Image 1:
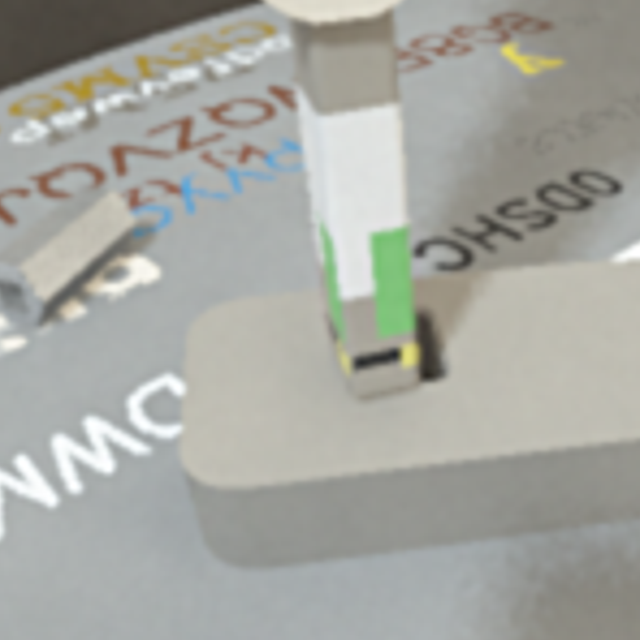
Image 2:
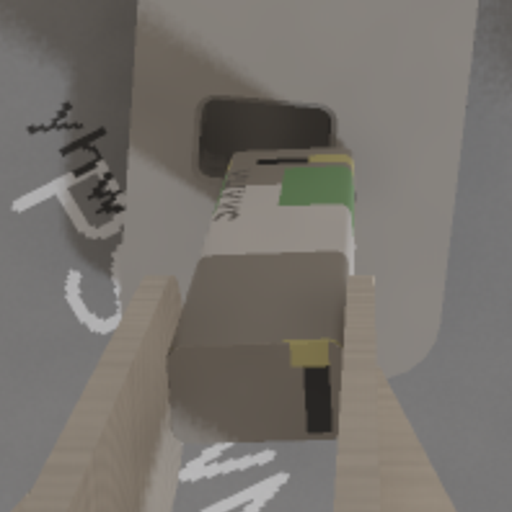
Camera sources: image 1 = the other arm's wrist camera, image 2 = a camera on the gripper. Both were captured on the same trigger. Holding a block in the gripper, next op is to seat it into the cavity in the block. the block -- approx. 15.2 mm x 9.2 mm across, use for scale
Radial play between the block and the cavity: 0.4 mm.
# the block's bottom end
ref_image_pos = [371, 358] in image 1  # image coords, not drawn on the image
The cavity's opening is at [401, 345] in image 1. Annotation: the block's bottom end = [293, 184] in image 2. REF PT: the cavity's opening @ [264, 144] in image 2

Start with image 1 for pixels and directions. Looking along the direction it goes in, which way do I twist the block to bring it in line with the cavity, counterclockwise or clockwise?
Twist it 8° clockwise.
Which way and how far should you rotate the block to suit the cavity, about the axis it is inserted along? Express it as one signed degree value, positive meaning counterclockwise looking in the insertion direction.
-8°
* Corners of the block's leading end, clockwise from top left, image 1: [325, 335], [390, 322], [421, 383], [351, 398]
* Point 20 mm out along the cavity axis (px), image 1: [394, 218]
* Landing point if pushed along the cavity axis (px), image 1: [372, 366]
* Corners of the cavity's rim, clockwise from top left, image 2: [202, 99], [332, 110], [325, 188], [196, 177]
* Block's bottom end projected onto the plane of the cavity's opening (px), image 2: [293, 181]
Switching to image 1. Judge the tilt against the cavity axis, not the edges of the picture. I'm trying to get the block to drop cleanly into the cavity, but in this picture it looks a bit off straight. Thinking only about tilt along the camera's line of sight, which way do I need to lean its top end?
Toward the camera
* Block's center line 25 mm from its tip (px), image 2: [281, 253]
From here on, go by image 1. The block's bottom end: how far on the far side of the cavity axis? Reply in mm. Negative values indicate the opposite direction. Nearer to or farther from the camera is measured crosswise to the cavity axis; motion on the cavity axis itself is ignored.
-4.4
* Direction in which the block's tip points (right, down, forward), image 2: [0.04, -0.26, 0.96]
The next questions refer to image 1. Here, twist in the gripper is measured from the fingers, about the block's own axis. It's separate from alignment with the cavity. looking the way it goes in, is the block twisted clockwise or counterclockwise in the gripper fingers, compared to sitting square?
counterclockwise
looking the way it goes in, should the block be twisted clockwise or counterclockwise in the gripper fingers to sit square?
clockwise
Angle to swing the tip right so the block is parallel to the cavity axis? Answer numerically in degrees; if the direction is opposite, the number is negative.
-1
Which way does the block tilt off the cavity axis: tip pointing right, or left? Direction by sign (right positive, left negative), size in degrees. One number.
1
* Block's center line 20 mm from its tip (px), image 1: [358, 225]
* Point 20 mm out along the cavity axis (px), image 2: [258, 190]
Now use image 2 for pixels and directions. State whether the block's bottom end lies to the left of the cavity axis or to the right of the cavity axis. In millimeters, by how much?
4.0 mm right
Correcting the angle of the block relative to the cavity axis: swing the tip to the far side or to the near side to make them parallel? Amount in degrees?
1° to the far side
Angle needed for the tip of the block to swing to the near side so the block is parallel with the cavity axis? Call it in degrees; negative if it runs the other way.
-1
